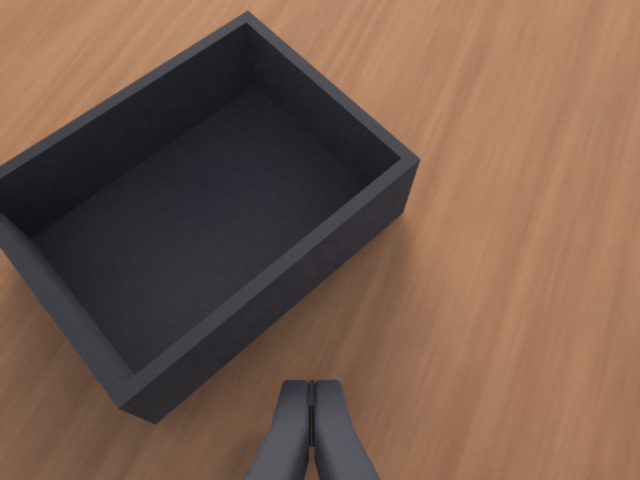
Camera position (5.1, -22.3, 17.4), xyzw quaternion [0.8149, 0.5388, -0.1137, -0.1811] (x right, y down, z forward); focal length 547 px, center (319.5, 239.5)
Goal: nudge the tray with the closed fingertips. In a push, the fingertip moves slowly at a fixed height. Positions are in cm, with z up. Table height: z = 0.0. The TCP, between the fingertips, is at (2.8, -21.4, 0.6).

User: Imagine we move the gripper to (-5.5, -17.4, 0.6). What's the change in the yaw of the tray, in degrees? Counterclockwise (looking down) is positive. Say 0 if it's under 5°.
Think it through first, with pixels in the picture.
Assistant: The push goes from (311, 399) to (326, 140).
In the picture, it goes mostly up.
The center of mass is at (207, 210). Projected to the push's height, it's at (210, 218).
The push's line passes right of the center of mass.
Pushing up, right of the center of mass, turns it counterclockwise.
Answer: 33

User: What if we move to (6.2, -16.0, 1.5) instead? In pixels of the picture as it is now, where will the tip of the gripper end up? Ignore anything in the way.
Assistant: (542, 431)

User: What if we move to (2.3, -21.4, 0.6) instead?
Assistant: (304, 382)
